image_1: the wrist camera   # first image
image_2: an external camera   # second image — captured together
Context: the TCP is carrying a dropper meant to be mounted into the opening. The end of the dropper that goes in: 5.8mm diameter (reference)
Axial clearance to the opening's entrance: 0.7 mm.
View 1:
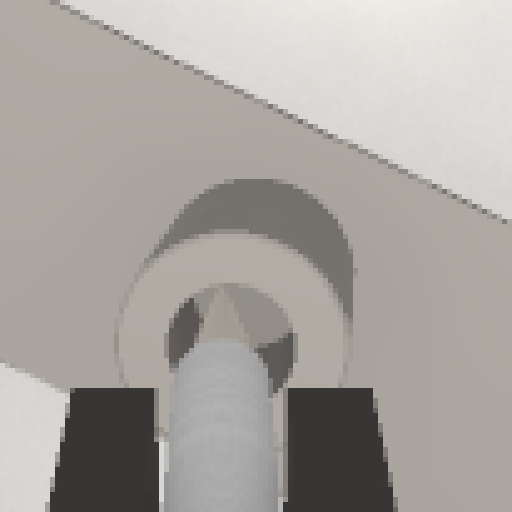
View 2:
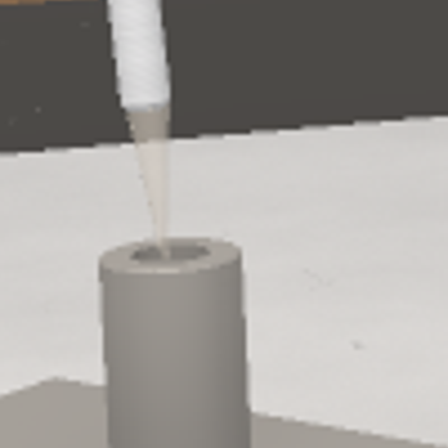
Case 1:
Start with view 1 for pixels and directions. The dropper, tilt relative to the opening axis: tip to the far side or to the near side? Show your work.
Tip at [221, 295]
30 mm back along its center line: [221, 425]
If it were straight, that would be at [179, 396]
The difference has a component of 13.4 px to the far side
At about 14.0 px/mm, that's 13.4 / 14.0 = 1.0 mm
Its back end leans asin(1.0 / 30) = 2° that way, so its tip points to the near side
Answer: near side
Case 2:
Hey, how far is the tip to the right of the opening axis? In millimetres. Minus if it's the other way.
-2.4
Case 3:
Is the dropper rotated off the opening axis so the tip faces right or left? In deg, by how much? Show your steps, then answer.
Tip at [221, 295]
30 mm back along its center line: [221, 425]
If it were straight, that would be at [179, 396]
The difference has a component of 49.3 px right
At about 14.7 px/mm, that's 49.3 / 14.7 = 3.4 mm
Its back end leans asin(3.4 / 30) = 7° that way, so its tip points left
Answer: left, 7°
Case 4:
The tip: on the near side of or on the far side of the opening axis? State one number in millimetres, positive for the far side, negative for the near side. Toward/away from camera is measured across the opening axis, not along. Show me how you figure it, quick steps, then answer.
View 1: tip at [221, 295], opening at [231, 347]
View 2: tip at [165, 256], opening at [170, 253]
Let g be the gap along the axis, d the offset away from view 1's camera, and s the offset to the right in view 1
s ≈ -2.4 mm
In view 1 it looks -4.0 mm out along the axis: 0.28 g + 0.96 d + 0.03 s = -4.0
In view 2 it looks -0.4 mm out along the axis: 0.97 g + 0.18 d + 0.14 s = -0.4
Solving: g = 0.7 mm, d = -4.3 mm
Answer: -4.3
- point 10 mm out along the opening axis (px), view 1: [220, 379]
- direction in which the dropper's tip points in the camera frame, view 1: [0.00, -0.27, 0.96]
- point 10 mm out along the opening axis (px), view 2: [166, 185]
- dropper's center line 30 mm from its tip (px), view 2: [139, 47]
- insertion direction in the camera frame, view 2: [0.04, 0.99, 0.11]
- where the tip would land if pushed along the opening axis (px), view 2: [165, 261]
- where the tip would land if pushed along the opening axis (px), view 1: [222, 293]
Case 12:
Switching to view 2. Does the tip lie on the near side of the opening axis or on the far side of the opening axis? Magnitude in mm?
near side, 4.8 mm
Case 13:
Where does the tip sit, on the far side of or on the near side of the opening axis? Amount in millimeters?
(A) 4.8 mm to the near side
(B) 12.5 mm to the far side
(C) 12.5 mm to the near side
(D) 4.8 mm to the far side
A
